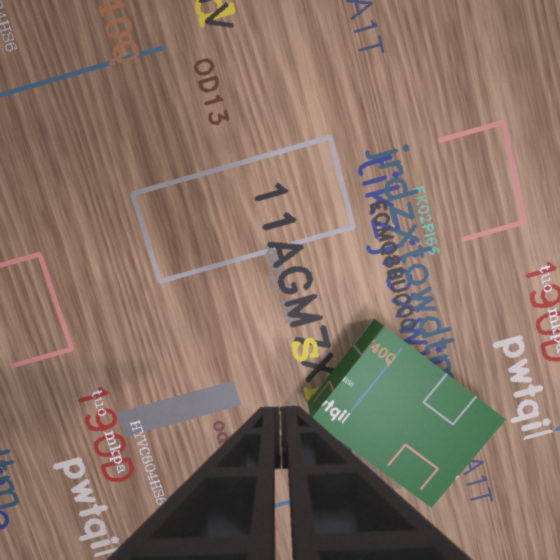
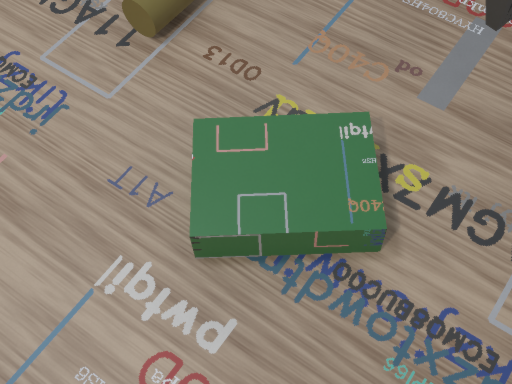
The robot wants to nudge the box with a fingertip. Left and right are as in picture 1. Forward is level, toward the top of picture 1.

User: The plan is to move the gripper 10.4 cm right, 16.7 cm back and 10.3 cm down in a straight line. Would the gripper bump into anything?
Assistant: Yes
